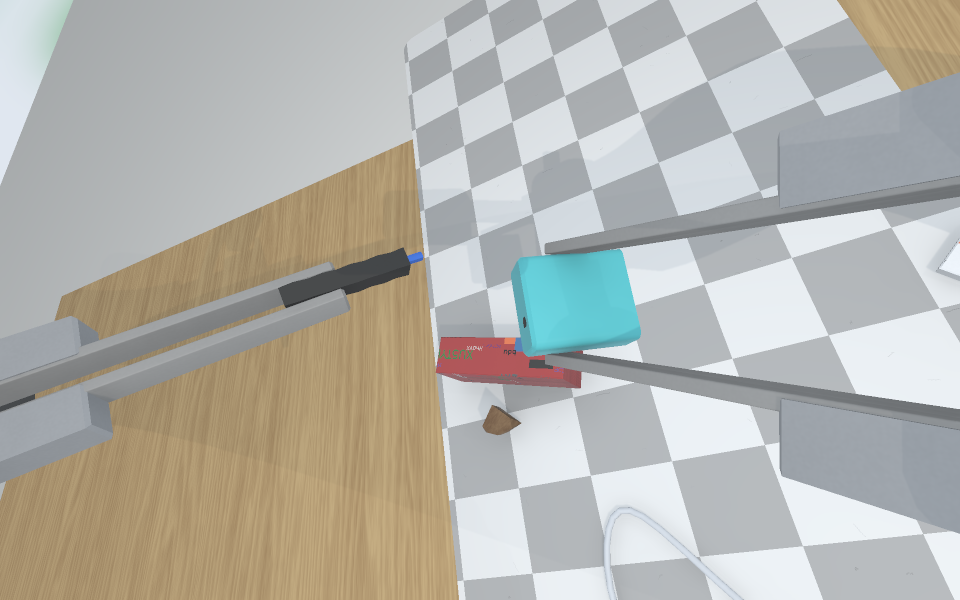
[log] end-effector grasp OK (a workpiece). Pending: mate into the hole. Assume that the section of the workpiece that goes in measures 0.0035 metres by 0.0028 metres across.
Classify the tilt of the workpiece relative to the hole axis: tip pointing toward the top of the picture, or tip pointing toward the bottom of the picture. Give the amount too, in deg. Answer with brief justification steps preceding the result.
Tip at (422, 256)
30 mm back along its center line: (338, 283)
If it were straight, that would be at (334, 263)
The difference has a component of 21.4 px toward the bottom of the picture
At about 2.95 px/mm, that's 21.4 / 2.95 = 7.3 mm
Its tail end leans asin(7.3 / 30) = 14° that way, so its tip points toward the top of the picture
Answer: up, 14°
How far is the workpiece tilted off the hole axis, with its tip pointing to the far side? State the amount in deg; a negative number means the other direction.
11
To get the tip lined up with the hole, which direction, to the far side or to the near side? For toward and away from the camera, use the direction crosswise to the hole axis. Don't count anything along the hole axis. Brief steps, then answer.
Tip at (422, 256), hole at (524, 323)
Gap along the axis ≈ 28.0 mm
Pushed straight in, it lands at (499, 250)
Its miss has a component of 19.0 px to the far side
Scale that way ≈ 0.65 px/mm
Offset = 19.0 / 0.65 = 29.2 mm
Answer: near side
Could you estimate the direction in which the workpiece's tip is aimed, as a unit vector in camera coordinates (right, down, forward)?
[0.88, -0.33, 0.33]
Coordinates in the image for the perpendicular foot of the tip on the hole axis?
(433, 333)
